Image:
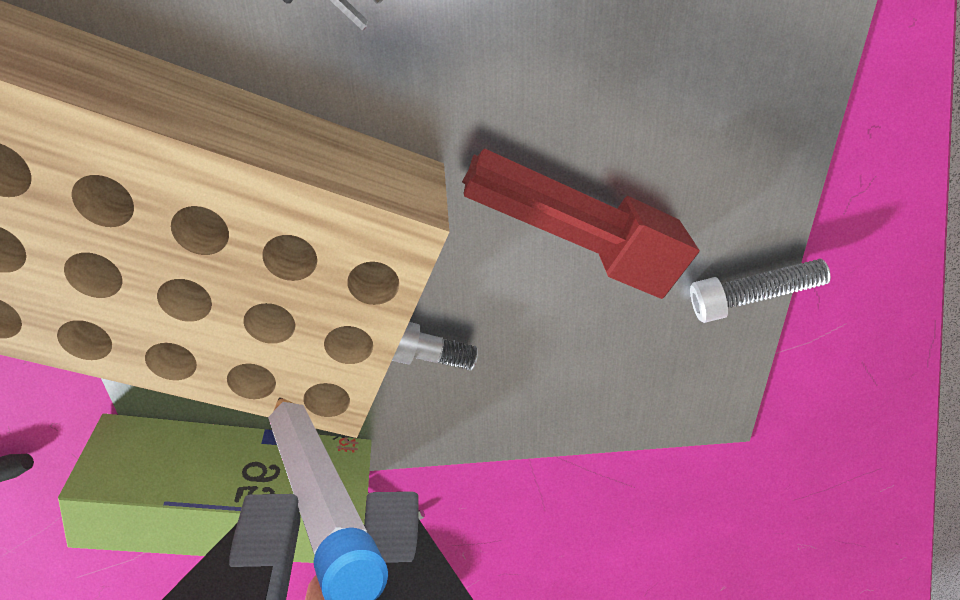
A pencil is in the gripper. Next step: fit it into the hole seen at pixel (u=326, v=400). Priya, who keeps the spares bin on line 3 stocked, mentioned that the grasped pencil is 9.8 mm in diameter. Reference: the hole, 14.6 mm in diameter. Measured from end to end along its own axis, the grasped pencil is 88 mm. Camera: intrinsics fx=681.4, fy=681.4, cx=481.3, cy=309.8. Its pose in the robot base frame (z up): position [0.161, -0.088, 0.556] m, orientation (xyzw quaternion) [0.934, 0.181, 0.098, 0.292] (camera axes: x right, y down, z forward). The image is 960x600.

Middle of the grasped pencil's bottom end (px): (280,399)
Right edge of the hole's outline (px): (349,403)
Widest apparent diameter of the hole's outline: 47 px
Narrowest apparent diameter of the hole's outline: 33 px
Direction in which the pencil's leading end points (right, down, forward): [-0.39, -0.19, 0.90]
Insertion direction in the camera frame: [-0.08, -0.58, 0.81]
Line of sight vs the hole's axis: 43°
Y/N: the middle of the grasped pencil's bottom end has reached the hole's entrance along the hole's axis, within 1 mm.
No
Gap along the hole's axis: 27.7 mm
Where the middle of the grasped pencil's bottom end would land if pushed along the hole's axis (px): (295,334)
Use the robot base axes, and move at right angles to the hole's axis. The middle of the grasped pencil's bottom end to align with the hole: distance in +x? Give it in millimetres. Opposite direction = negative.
15.7
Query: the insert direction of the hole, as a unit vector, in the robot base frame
[0.00, 0.00, -1.00]
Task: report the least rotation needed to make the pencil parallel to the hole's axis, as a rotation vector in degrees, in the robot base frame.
[28, -9, 0]
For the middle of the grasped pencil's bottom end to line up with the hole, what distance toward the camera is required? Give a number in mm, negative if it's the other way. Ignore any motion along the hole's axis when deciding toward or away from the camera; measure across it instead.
-24.1
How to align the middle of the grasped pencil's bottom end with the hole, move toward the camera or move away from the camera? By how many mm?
24.1 mm away
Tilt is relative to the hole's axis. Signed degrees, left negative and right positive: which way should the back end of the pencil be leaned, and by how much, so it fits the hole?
-12°
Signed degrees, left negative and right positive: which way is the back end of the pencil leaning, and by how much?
+12°
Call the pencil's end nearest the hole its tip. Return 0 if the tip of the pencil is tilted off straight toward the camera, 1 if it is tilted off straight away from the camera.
1
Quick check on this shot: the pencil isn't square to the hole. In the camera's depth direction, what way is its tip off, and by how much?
Away from the camera, 27°
